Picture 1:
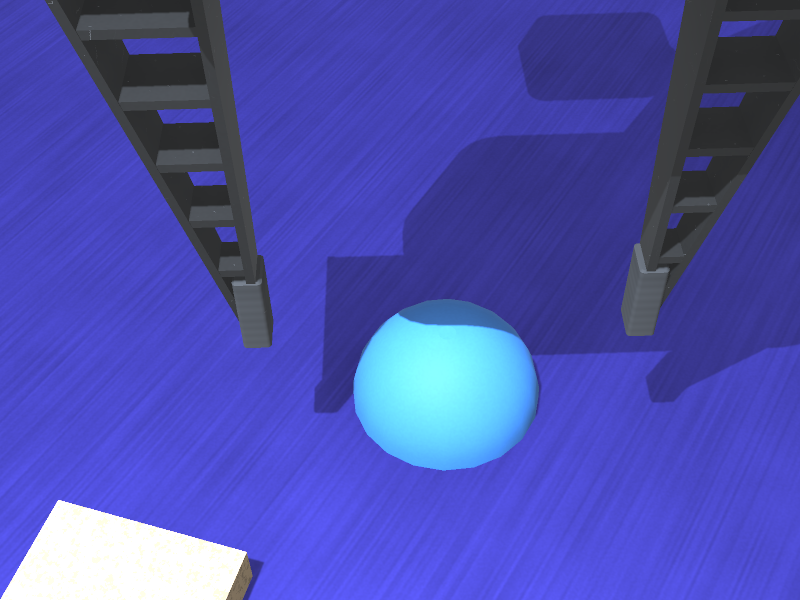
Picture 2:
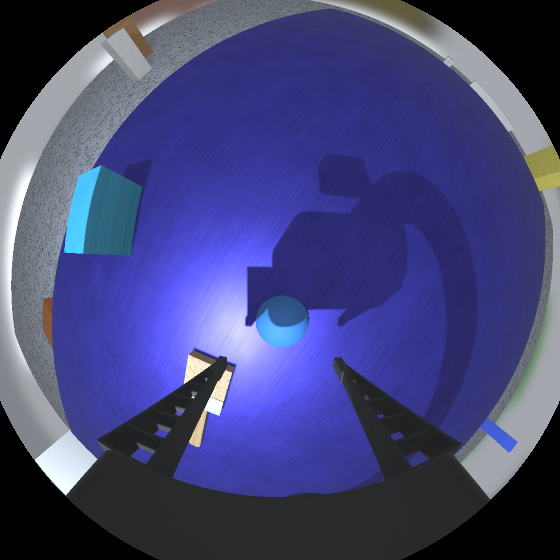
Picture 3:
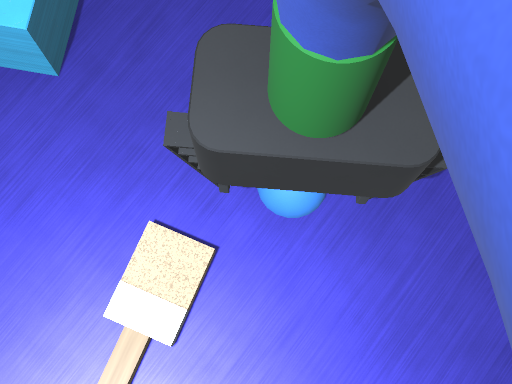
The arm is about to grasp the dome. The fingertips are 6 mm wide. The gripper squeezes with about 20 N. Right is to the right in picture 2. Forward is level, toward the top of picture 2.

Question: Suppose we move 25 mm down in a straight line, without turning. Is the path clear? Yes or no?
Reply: Yes
